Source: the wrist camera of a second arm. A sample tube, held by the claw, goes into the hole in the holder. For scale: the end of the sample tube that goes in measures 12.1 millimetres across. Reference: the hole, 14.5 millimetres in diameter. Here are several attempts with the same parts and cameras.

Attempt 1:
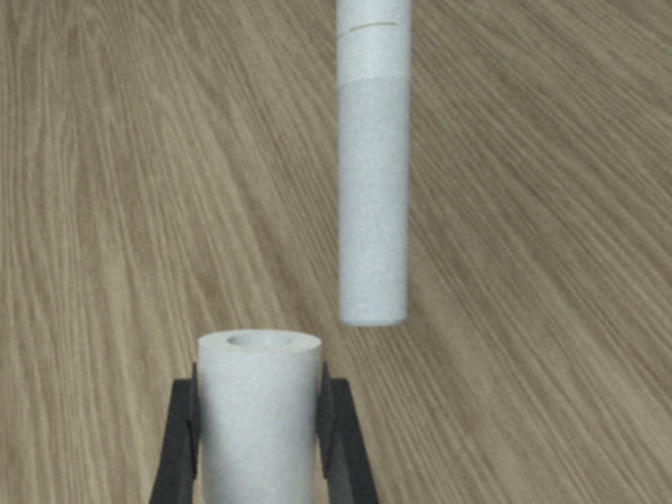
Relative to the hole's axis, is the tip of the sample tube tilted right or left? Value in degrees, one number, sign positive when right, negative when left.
3
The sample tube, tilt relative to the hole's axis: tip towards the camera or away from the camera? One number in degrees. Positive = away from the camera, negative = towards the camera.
-5
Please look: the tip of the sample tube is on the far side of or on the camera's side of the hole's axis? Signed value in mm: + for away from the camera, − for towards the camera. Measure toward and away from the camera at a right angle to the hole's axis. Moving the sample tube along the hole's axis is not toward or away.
-19.2
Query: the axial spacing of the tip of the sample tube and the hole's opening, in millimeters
7.6

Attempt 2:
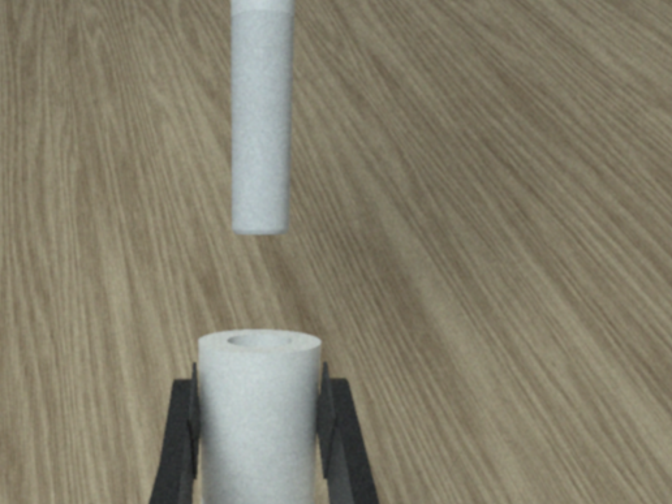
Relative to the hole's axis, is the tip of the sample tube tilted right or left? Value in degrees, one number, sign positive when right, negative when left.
0
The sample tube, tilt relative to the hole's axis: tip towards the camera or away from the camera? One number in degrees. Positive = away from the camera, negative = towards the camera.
0
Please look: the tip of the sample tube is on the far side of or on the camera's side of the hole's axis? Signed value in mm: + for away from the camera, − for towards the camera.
0.0
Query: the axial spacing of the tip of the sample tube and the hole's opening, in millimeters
22.9

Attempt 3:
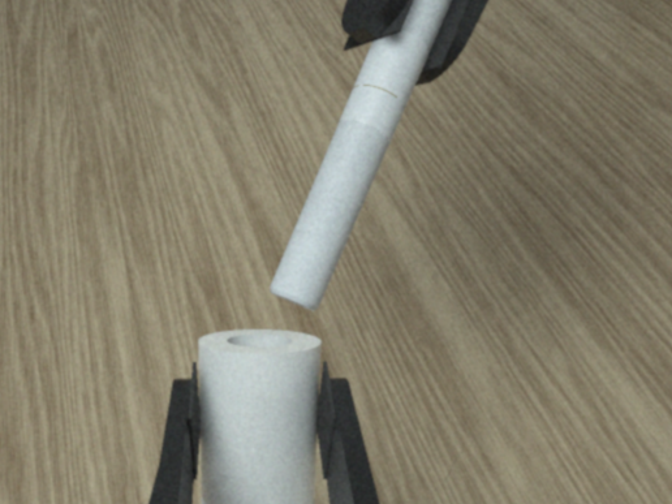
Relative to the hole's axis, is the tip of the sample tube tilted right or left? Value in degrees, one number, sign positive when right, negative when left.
-22
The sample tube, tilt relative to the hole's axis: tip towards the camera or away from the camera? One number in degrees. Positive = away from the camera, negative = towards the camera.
-10
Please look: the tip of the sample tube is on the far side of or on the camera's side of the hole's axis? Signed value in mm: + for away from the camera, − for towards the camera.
7.6
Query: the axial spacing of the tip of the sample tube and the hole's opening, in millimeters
7.7

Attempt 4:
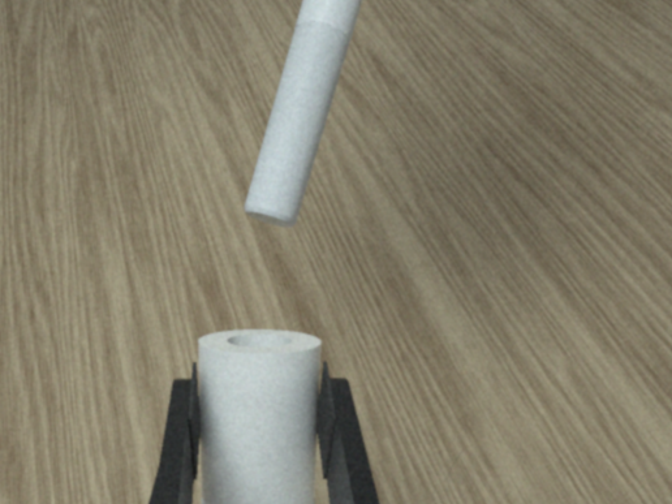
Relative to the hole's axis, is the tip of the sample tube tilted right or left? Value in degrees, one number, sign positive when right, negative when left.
-16
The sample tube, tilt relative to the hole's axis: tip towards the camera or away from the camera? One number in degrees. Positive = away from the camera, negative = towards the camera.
-9
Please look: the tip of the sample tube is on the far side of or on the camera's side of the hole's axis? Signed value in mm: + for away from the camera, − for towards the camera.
8.7
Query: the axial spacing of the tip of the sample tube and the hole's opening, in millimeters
25.8

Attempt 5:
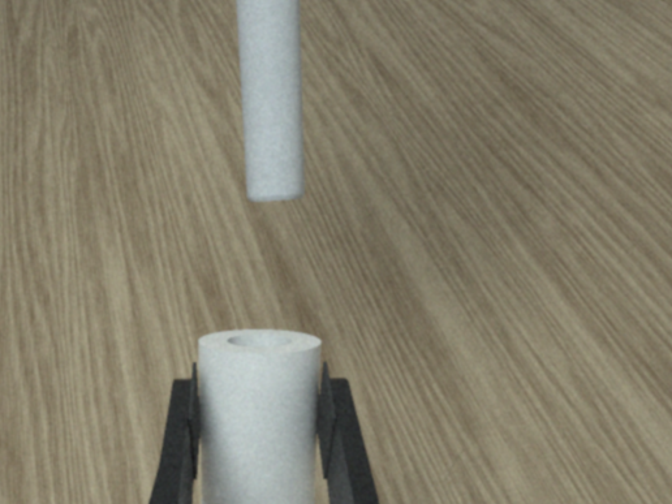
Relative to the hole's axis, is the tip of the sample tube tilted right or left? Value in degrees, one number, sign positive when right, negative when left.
4
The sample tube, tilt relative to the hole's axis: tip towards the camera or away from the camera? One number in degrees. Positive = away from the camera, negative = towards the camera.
3
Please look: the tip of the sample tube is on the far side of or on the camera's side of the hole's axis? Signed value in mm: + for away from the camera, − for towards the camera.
1.8
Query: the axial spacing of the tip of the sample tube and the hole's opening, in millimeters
29.7

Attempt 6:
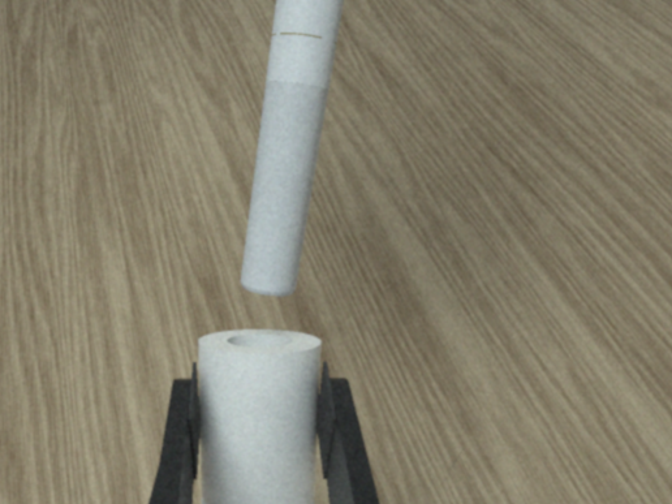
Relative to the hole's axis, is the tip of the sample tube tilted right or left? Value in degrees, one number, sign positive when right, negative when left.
-7
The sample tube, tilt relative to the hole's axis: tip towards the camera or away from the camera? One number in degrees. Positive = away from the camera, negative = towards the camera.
6
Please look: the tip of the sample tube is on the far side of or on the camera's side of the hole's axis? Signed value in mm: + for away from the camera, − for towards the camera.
0.8
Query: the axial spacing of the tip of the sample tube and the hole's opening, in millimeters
11.2
